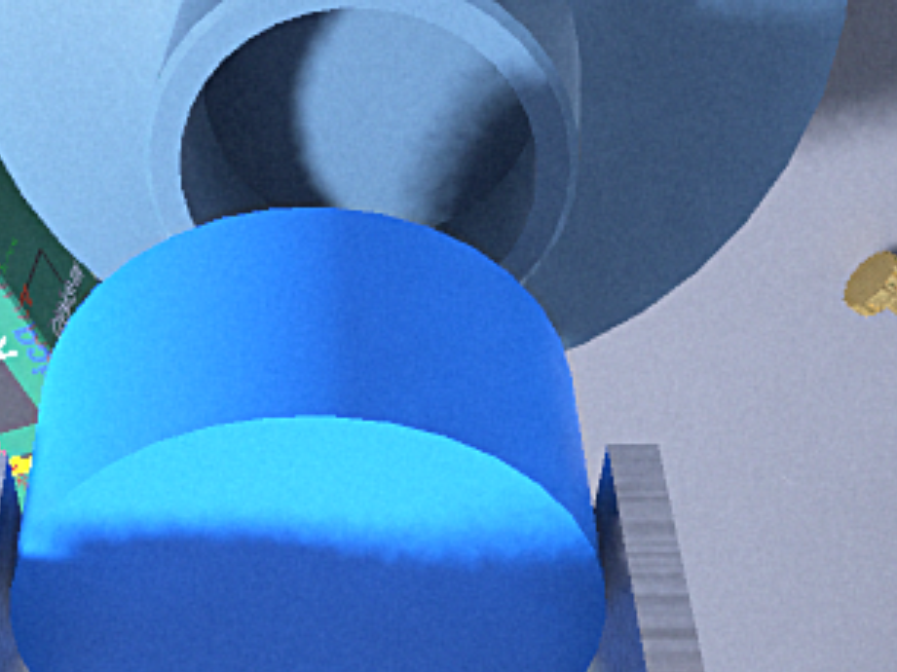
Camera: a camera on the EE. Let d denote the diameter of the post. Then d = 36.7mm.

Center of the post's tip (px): (354, 180)
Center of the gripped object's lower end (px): (304, 430)
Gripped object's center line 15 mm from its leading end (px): (303, 573)
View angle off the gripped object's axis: 43 deg
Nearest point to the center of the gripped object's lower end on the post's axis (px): (325, 362)
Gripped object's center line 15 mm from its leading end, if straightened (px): (280, 572)
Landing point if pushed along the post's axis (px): (334, 249)
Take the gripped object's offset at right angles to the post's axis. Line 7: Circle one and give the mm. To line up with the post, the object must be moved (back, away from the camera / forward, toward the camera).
Forward, toward the camera, 7 mm
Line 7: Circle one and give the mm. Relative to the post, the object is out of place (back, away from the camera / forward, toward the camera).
Back, away from the camera, 7 mm
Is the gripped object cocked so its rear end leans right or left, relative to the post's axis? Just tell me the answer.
Right
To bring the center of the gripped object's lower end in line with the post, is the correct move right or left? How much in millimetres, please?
Right, 1 mm
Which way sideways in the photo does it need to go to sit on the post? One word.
right
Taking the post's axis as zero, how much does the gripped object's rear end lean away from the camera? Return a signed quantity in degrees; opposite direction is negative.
-1
